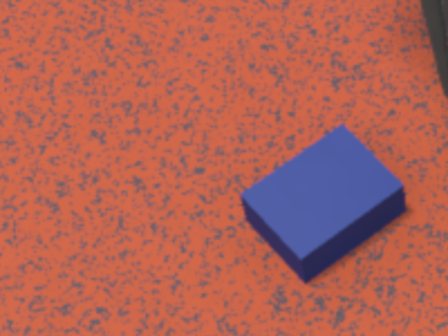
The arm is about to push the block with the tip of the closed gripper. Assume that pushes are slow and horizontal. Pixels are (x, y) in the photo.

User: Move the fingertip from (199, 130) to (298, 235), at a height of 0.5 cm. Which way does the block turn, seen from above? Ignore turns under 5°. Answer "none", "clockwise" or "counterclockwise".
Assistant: counterclockwise
